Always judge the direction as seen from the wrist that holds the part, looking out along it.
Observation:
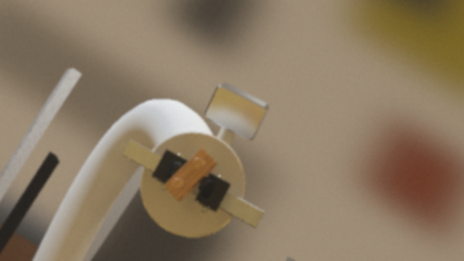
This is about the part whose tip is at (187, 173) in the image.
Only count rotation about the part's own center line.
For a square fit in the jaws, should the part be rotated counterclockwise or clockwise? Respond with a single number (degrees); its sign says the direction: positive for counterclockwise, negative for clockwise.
-17
